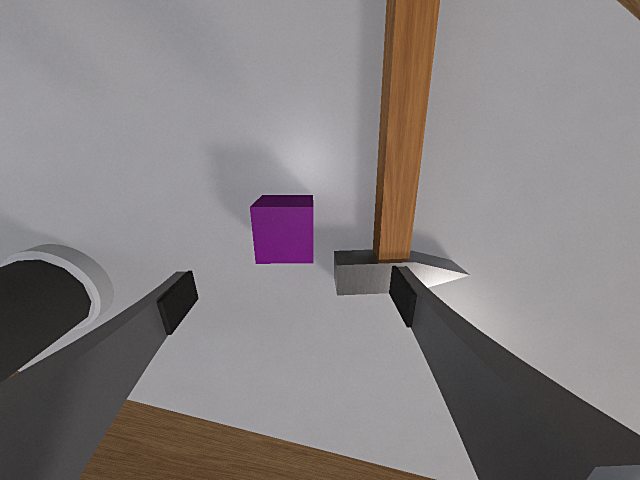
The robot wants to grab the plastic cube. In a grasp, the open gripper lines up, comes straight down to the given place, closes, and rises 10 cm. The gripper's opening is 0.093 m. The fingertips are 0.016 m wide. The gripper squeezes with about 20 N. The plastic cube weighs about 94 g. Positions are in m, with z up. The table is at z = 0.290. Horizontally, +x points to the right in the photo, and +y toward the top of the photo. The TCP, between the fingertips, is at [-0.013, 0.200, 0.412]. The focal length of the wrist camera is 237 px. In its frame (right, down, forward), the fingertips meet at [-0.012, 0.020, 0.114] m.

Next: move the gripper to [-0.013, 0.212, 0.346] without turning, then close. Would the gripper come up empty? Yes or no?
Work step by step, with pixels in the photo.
Open fingertips: [234, 220] and [363, 217]
Their height above the table: 0.056 m
Way in: clear.
Between the pads: nothing. They close 0.009 m short of it.
Answer: Yes

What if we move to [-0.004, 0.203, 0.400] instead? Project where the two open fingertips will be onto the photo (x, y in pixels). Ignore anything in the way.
[222, 265] and [399, 261]

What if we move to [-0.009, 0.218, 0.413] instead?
[194, 250] and [403, 246]

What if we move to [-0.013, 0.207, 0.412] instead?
[193, 271] and [391, 266]

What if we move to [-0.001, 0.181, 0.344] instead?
[256, 258] and [376, 255]

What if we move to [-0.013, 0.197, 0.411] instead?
[197, 288] and [389, 284]

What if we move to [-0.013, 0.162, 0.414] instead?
[207, 349] and [383, 343]

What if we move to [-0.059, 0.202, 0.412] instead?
[93, 281] and [294, 276]

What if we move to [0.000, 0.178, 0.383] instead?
[244, 289] and [392, 285]
